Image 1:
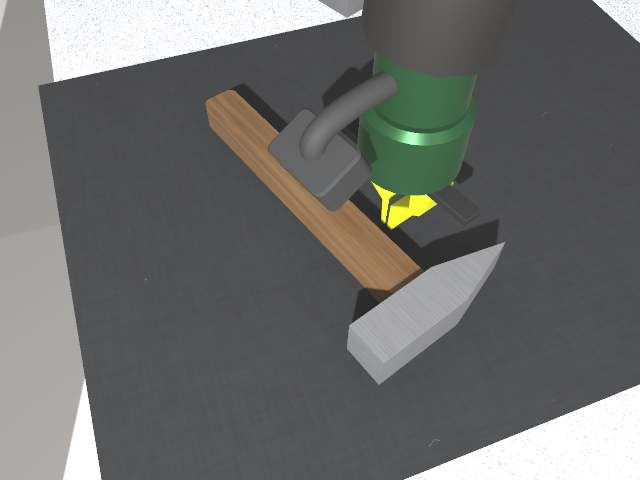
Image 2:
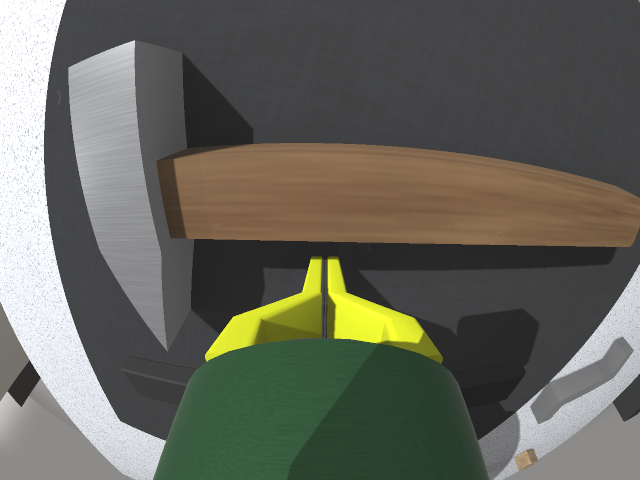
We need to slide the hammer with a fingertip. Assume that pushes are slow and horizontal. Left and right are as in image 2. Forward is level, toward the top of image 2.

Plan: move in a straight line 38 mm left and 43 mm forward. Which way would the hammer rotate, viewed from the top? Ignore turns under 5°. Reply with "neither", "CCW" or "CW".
CCW

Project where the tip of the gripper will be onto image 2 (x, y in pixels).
(217, 176)
